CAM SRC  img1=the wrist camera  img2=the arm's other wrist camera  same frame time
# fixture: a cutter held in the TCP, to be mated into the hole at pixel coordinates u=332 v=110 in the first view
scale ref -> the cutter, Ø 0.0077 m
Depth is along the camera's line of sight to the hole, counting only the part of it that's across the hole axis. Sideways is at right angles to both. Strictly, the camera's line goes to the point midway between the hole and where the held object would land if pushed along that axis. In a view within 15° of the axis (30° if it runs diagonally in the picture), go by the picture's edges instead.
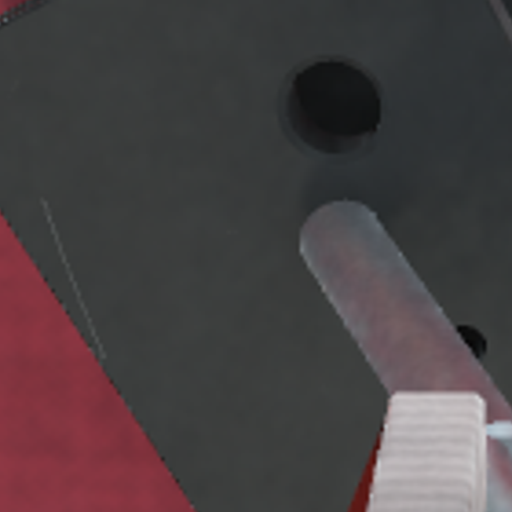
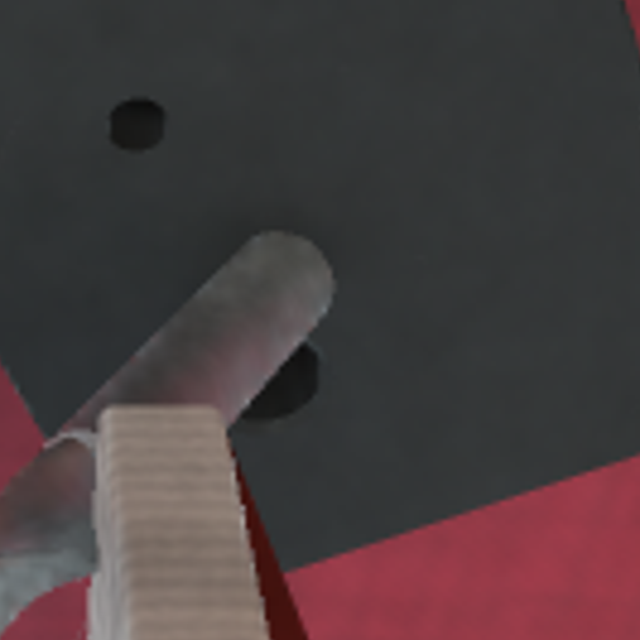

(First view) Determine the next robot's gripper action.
Swing the cutter's back end 29° left, pivoting on its leading end. Move the cutter 5.5 mm left and 9.7 mm closer to the camera. Then push it straight in.
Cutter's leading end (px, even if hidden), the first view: (336, 232)
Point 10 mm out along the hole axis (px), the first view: (315, 138)
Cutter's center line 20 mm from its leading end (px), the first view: (412, 346)
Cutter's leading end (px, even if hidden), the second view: (285, 278)
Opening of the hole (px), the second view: (265, 384)
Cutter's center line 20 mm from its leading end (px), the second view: (190, 381)
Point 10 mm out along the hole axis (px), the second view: (280, 470)
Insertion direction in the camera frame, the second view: [0.00, -0.66, 0.75]
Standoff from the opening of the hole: 1.7 mm
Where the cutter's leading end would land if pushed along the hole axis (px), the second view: (282, 265)
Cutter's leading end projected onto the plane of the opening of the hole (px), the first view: (338, 227)
